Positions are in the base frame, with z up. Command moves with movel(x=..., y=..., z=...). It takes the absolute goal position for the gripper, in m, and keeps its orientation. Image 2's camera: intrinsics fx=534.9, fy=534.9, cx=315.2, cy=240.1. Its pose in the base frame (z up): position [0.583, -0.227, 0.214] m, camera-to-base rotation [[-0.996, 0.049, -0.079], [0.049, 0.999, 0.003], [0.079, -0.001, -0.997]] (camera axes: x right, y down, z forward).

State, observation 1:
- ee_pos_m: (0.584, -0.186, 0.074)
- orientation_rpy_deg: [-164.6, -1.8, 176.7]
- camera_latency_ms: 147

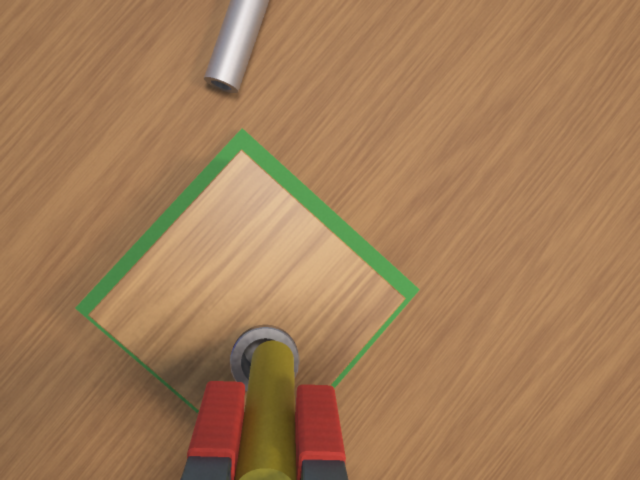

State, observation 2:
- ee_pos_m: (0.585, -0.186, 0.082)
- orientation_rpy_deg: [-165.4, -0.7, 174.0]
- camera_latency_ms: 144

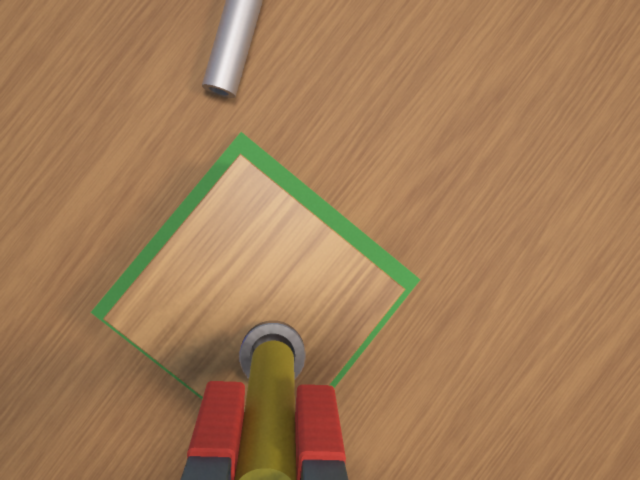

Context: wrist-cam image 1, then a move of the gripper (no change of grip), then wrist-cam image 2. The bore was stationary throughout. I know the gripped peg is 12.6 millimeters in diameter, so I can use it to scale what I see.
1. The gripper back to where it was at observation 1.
movel(x=0.584, y=-0.186, z=0.074)

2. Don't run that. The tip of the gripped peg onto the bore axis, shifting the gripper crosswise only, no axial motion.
movel(x=0.585, y=-0.184, z=0.082)

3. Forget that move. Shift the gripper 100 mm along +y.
movel(x=0.585, y=-0.086, z=0.082)
